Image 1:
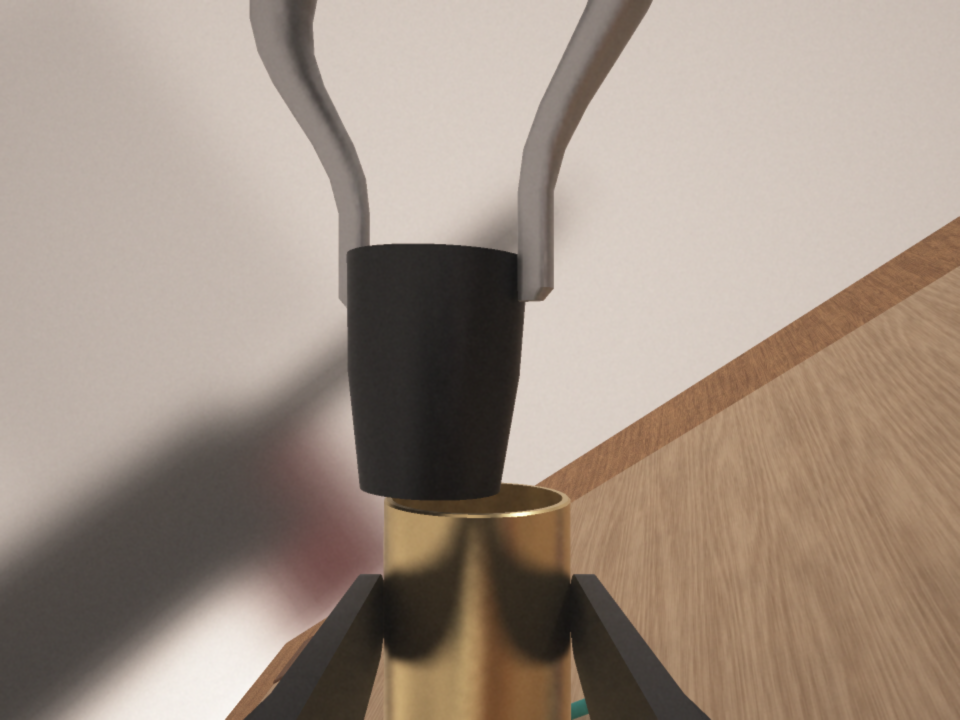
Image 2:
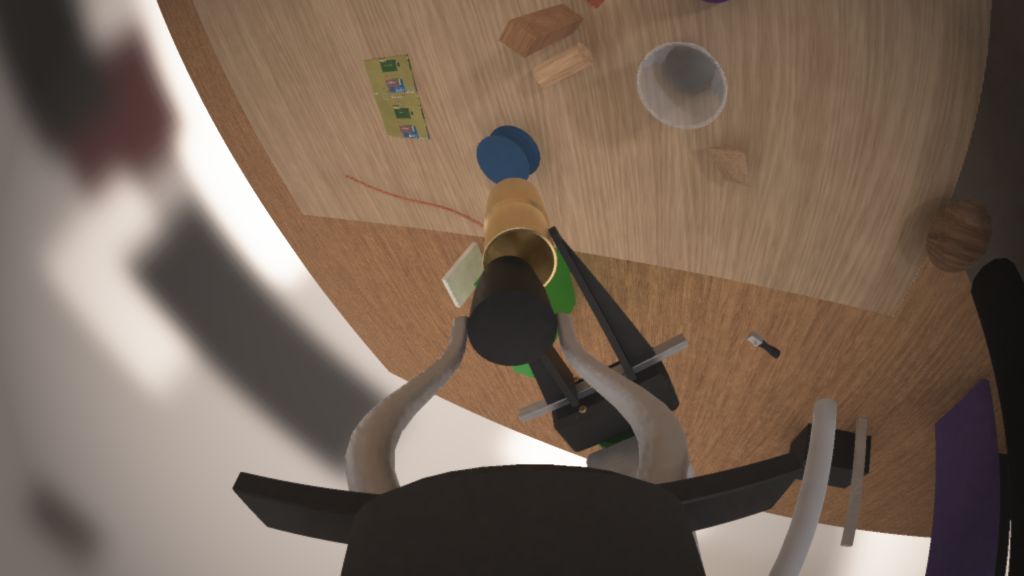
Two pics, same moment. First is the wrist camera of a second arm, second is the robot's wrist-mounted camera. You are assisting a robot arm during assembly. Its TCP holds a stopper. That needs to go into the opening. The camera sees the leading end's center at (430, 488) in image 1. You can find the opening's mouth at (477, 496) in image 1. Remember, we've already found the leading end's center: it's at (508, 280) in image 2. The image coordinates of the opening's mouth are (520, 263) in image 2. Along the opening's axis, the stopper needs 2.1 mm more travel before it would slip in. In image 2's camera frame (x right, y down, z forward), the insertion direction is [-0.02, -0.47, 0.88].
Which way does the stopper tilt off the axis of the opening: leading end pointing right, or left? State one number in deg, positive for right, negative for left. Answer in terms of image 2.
-1
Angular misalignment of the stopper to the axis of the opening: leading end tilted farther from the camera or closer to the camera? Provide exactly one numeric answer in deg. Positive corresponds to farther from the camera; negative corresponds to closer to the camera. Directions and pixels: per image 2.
1
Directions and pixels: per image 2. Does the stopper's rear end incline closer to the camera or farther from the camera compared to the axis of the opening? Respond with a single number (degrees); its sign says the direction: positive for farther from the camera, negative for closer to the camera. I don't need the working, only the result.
-1
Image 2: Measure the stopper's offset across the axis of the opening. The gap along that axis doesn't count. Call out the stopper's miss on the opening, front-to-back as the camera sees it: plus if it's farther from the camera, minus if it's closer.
+7.3 mm
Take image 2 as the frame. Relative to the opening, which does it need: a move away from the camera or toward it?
toward
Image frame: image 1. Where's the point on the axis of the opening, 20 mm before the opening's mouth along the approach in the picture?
(477, 386)
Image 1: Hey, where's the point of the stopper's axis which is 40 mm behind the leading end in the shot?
(438, 262)
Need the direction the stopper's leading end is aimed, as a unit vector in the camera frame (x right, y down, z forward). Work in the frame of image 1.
[-0.03, 1.00, -0.02]
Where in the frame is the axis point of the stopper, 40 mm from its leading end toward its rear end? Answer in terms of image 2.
(512, 330)
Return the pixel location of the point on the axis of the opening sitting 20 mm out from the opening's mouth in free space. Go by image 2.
(521, 284)
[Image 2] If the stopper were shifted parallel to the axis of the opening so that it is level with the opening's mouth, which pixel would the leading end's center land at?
(508, 278)
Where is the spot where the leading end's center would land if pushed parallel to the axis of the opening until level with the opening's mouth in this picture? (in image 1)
(430, 500)
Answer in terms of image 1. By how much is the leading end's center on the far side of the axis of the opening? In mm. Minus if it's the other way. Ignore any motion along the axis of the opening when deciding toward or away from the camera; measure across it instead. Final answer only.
-3.6
